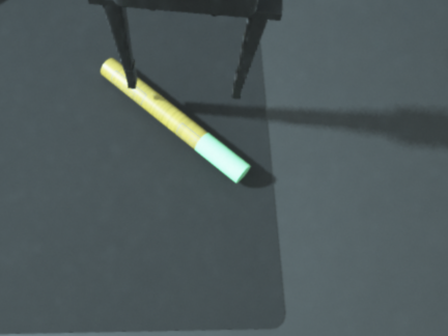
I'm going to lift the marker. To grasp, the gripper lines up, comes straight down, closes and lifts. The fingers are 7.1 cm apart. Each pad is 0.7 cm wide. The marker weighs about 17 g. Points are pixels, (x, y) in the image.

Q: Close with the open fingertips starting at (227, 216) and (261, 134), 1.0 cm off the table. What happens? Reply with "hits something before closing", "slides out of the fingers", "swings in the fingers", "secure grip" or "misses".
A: slides out of the fingers
